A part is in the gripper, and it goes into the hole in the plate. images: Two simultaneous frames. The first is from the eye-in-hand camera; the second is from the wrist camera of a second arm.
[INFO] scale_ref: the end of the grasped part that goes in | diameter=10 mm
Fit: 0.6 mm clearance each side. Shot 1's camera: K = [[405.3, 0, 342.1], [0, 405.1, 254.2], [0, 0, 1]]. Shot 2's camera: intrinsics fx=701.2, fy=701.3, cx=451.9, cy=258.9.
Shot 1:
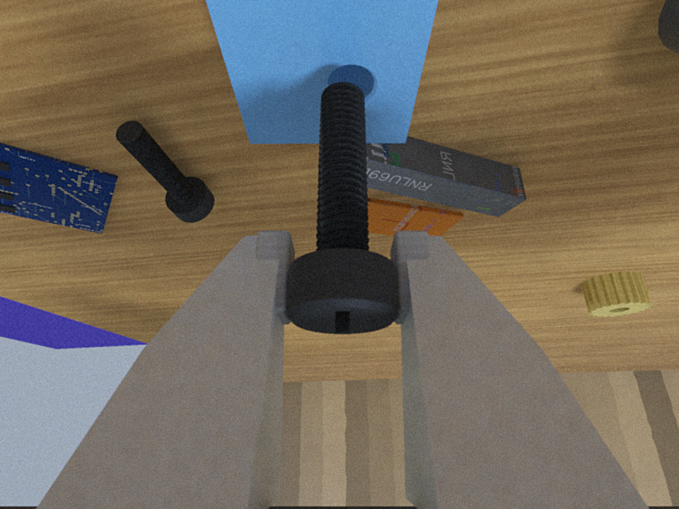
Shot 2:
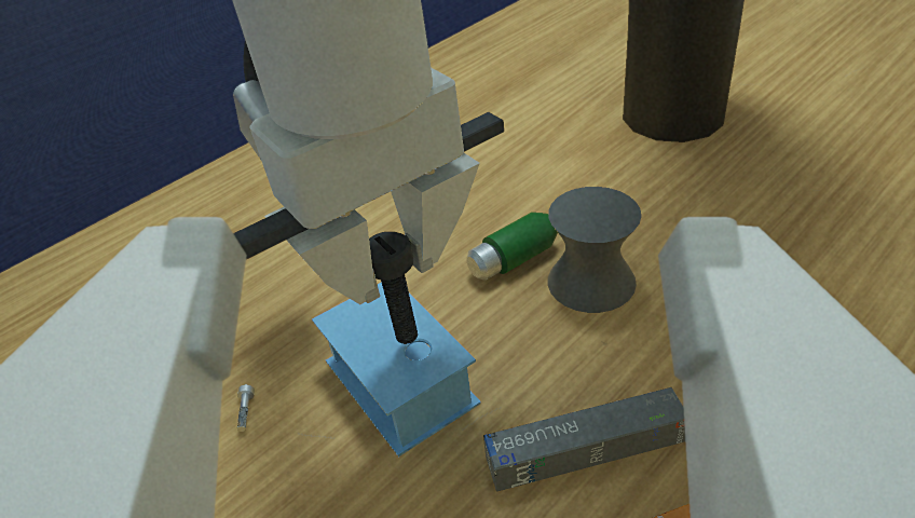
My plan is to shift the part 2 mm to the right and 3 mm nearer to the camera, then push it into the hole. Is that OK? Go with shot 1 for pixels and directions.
Not yet. That move goes the wrong way. Shift the part 2 mm to the right and 3 mm further from the camera. Then slide it straight in.
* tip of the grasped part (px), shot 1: [342, 98]
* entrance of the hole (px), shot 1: [350, 86]
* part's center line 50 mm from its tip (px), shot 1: [342, 316]
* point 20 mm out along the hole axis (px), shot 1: [352, 155]
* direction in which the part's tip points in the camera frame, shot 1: [0.00, -0.91, 0.42]
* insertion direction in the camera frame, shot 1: [-0.01, -0.92, 0.40]
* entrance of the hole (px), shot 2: [417, 349]
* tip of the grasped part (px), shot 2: [407, 336]
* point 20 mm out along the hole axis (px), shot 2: [411, 317]
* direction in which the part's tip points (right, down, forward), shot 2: [0.12, 0.75, 0.65]
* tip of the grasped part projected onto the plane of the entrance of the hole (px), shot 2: [409, 347]
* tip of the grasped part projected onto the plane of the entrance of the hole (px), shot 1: [342, 74]
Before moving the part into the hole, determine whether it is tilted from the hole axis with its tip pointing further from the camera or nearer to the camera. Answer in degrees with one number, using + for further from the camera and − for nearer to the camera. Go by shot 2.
-1
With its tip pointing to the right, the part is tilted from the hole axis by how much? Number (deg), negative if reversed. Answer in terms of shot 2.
1
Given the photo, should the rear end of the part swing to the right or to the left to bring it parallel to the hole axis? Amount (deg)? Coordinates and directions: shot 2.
right, 1 degree
